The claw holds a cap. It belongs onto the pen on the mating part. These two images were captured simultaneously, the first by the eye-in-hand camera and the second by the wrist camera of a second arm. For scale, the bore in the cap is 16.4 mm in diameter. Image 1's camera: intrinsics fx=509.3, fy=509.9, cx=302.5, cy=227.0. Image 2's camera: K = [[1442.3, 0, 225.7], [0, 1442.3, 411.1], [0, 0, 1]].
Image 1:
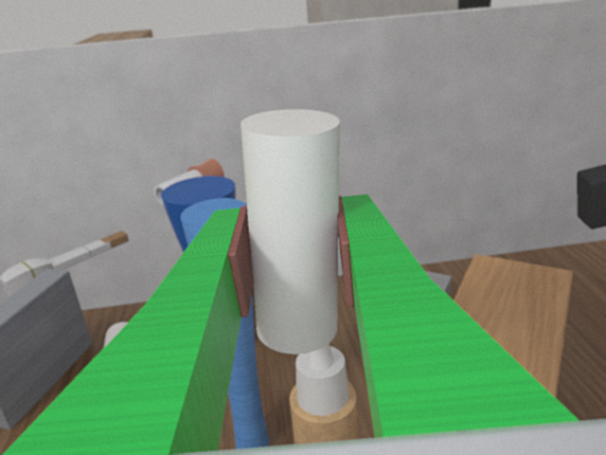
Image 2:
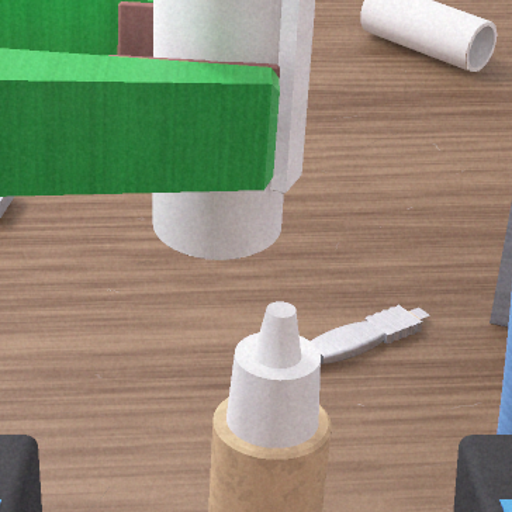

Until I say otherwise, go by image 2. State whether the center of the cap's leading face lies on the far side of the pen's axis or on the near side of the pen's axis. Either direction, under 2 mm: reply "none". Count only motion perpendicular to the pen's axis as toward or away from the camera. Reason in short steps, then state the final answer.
Image 2: lower end at [217, 225], pen at [281, 309]
Image 1: lower end at [297, 327], pen at [318, 336]
Let g be the gap along the axis, d the offset away from image 2's camera, and s the offset to the right in image 2
s ≈ -11.0 mm
In image 2 it looks 12.4 mm out along the axis: 0.84 g + 0.54 d + 0.02 s = 12.4
In image 1 it looks -5.2 mm across the axis (right is positive): -1.0 d + 0.05 s = -5.2
Solving: g = 12.0 mm, d = 4.6 mm
Answer: Far side
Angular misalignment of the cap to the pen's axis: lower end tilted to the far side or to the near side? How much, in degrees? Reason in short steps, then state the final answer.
If it were straight, the cap would be seen about 61° from end-on
It's seen about 58° from end-on
Its rear end leans 61 - 58 = 3° to the near side, so its lower end points to the far side
Answer: Far side, 3 degrees
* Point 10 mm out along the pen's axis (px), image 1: [316, 307]
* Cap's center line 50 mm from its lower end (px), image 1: [290, 134]
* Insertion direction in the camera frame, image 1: [0.07, 0.89, 0.45]
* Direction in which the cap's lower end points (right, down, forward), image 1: [0.02, 0.89, 0.45]
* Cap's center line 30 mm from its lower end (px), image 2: [223, 47]
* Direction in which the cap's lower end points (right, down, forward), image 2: [-0.03, 0.77, 0.64]
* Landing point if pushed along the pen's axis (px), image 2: [214, 289]
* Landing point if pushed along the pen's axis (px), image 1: [300, 364]
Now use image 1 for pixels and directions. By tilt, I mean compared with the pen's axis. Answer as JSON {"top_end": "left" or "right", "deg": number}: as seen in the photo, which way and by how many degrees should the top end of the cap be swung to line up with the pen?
{"top_end": "left", "deg": 3}
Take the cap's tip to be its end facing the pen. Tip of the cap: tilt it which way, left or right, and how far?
3° to the right
